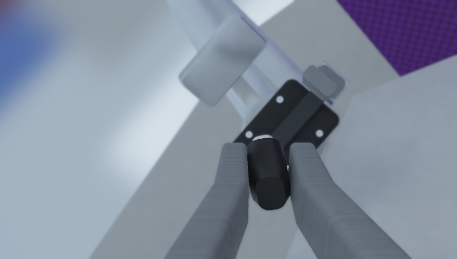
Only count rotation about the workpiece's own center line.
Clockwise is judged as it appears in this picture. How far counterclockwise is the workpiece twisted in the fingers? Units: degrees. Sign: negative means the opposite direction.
11.3

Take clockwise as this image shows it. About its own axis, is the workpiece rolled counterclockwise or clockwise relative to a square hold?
counterclockwise

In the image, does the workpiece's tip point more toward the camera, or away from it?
away
